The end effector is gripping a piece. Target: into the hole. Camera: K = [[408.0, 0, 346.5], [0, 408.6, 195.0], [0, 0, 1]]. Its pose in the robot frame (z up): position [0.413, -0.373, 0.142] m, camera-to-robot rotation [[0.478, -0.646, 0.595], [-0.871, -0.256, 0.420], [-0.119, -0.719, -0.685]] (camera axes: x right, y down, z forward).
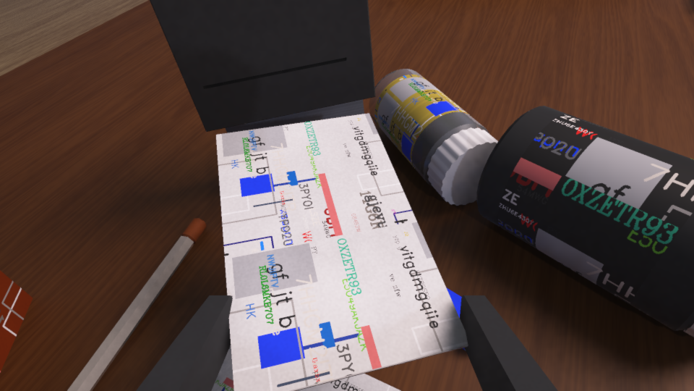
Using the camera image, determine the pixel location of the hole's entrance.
(275, 73)
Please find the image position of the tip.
(295, 124)
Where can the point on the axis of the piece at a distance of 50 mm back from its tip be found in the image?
(325, 241)
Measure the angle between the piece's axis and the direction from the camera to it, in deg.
41 deg
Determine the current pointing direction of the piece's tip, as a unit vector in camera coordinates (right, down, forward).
[-0.24, -0.75, 0.61]
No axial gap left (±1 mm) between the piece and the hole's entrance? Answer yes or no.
No
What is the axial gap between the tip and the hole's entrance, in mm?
22 mm
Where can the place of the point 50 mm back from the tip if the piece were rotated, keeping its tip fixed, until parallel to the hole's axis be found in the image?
(313, 226)
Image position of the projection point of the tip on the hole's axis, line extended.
(279, 101)
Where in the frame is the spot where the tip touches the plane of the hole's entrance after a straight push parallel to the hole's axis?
(289, 94)
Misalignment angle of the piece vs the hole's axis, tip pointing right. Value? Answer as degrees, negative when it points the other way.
-3
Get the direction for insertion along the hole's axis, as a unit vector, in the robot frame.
[0.77, 0.64, 0.00]
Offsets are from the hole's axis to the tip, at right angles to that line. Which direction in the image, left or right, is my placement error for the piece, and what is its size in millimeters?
Right, 4 mm
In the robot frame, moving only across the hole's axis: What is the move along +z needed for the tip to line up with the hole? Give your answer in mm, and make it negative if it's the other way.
10
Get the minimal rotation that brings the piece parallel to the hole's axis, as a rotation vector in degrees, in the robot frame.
[-5, 7, -3]
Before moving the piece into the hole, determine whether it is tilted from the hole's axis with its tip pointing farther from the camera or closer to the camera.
Closer
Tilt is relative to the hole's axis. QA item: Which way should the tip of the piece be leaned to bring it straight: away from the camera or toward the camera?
The tip should be leaned 8° away from the camera.
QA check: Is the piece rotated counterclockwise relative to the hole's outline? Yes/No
No
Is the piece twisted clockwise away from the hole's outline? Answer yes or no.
Yes
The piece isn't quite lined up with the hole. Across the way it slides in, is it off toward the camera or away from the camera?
away
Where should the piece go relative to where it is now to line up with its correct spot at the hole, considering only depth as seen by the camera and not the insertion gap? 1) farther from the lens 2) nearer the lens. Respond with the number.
2
